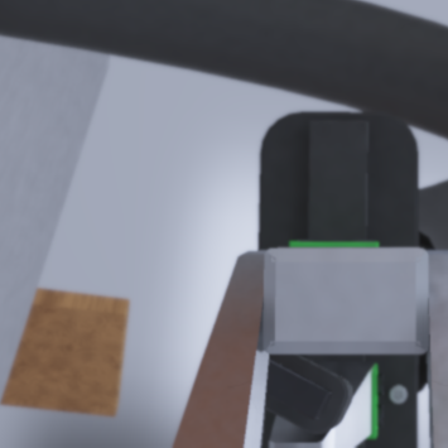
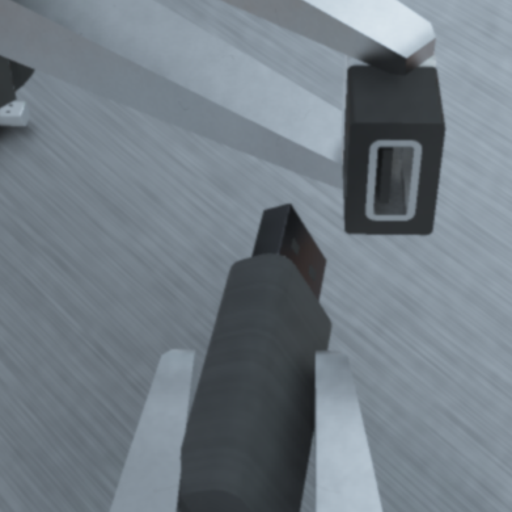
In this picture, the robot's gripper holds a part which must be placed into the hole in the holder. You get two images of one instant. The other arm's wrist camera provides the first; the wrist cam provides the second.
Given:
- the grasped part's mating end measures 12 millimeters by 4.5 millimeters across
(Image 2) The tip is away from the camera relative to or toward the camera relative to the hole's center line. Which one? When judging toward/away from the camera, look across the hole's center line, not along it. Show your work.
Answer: Tip at (295, 235), hole at (393, 181)
Gap along the axis ≈ 0.7 mm
Pushed straight in, it lands at (295, 231)
Its miss has a component of 46.9 px away from the camera
Scale that way ≈ 5.31 px/mm
Offset = 46.9 / 5.31 = 8.8 mm
Answer: Away
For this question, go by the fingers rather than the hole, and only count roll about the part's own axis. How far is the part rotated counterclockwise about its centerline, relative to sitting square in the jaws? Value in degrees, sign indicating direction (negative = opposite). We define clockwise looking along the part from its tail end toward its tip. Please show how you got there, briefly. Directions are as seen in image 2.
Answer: Across its tip, its midline runs from (281, 238) to (309, 231)
Square in the fingers, that would run from (280, 233) to (311, 236)
So it's rolled about 27° counterclockwise
Answer: +27
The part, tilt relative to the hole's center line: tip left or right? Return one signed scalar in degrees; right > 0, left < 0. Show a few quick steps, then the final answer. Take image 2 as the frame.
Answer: Tip at (295, 235)
30 mm back along its center line: (258, 404)
If it were straight, that would be at (293, 405)
The difference has a component of 35.0 px left
At about 8.18 px/mm, that's 35.0 / 8.18 = 4.3 mm
Its tail end leans asin(4.3 / 30) = 8° that way, so its tip points right
Answer: +8
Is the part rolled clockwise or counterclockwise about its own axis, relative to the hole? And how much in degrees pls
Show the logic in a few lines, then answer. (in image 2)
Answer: Across its tip, its midline runs from (281, 238) to (309, 231)
Matched to the hole, that would run from (280, 233) to (311, 236)
So it's rolled about 27° counterclockwise
Answer: 27° counterclockwise
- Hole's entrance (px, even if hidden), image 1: (353, 292)
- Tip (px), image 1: (285, 386)
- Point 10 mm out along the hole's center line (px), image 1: (355, 289)
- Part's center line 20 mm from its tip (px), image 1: (296, 387)
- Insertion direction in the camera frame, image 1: [0.00, -0.13, -0.99]
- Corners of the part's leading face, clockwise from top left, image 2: (262, 209), (290, 201), (327, 260), (300, 266)
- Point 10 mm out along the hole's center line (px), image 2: (397, 231)
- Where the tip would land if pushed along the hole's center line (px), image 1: (284, 387)
